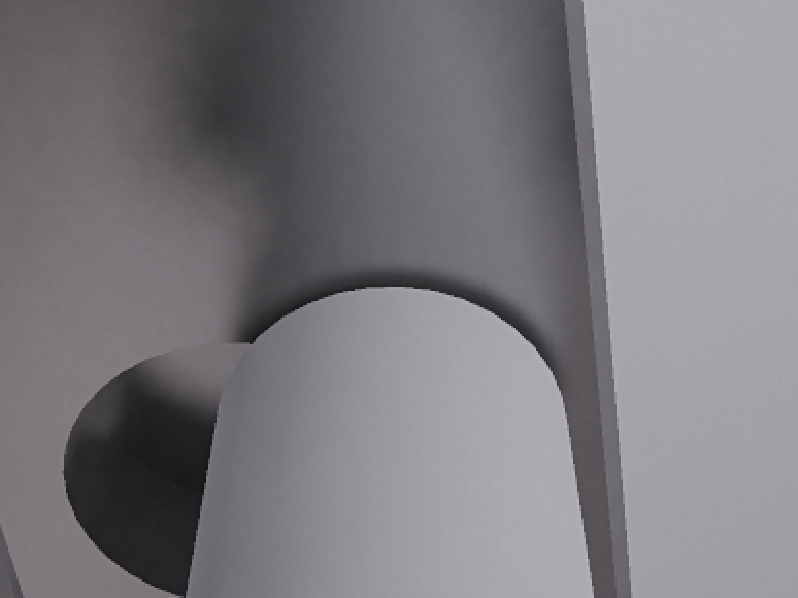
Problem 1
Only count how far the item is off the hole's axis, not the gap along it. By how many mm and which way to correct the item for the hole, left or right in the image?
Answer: 13 mm left
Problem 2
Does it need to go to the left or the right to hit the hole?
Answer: left
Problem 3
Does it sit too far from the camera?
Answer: No.
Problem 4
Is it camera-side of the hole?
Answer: Yes.
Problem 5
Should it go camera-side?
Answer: No.
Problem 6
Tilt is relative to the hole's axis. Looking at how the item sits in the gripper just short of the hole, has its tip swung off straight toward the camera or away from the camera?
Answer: Its tip has swung 6° away from the camera.
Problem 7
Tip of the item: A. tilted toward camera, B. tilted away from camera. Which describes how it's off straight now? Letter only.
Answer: B
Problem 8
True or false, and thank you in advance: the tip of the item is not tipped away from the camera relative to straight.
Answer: False
